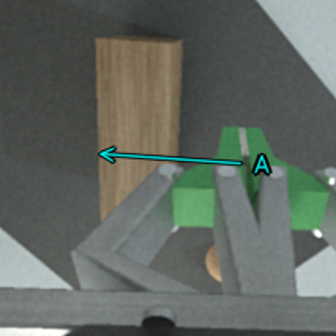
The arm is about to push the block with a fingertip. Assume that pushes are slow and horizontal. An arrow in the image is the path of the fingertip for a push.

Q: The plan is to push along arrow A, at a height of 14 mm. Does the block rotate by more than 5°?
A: Yes.
